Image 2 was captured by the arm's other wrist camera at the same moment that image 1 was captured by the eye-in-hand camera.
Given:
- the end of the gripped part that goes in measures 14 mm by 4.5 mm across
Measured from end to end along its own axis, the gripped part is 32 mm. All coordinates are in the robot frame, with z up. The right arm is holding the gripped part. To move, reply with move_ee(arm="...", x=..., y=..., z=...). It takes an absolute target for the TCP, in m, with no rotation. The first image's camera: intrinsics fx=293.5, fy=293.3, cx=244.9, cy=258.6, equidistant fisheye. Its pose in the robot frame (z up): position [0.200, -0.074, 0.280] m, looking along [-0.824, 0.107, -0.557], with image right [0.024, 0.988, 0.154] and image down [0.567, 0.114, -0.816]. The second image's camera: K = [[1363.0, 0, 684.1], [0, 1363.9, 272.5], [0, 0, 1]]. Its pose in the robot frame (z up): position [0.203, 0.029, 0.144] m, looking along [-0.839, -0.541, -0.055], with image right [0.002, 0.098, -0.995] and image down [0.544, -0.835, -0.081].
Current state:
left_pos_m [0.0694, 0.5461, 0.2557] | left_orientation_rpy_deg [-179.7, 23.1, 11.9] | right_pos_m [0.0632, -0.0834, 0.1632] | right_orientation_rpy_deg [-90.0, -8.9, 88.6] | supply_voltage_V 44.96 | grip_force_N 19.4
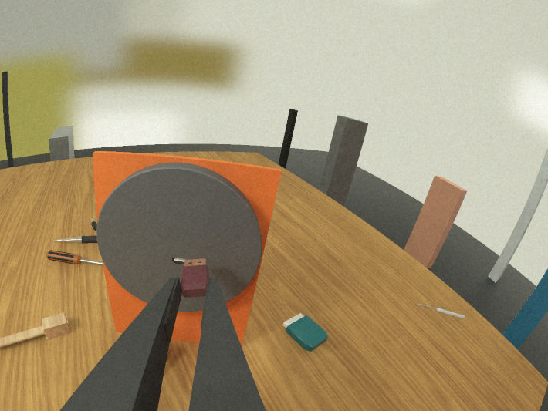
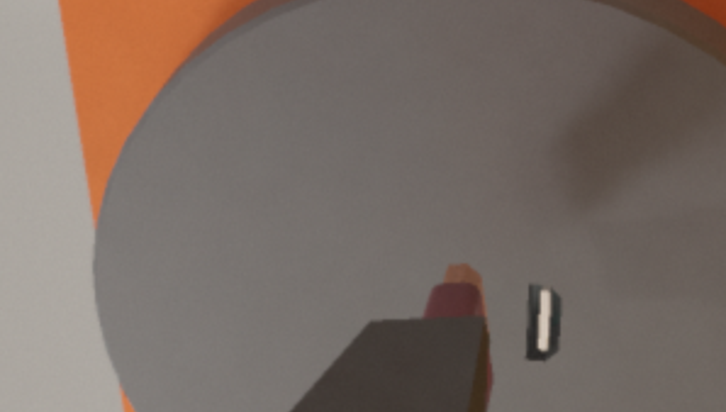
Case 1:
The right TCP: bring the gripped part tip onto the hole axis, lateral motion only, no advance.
move_ee(arm="right", x=0.0632, y=-0.0944, z=0.1531)
